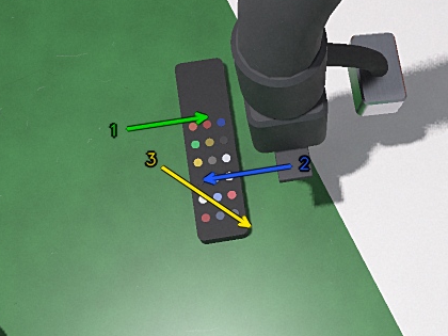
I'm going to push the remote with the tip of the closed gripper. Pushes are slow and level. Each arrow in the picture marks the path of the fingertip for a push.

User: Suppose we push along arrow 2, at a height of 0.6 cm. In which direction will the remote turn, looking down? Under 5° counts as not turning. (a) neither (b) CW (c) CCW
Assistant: b
